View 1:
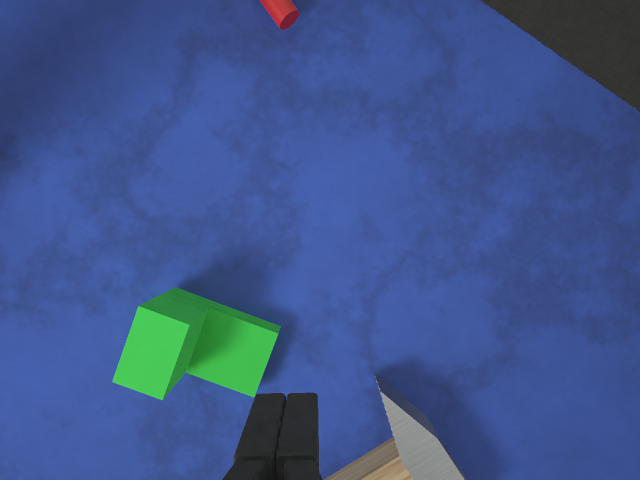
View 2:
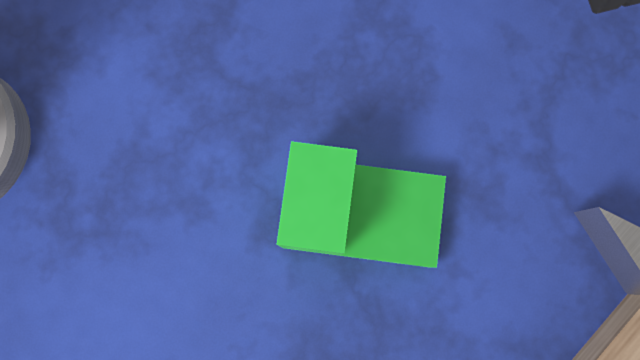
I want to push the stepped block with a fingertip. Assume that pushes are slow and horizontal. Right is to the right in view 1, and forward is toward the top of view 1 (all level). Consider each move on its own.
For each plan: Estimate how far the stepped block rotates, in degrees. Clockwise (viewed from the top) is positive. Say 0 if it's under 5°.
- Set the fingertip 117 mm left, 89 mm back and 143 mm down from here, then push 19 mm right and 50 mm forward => 16
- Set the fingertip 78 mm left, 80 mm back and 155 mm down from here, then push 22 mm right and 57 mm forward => -53
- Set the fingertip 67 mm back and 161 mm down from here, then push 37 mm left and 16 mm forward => 0
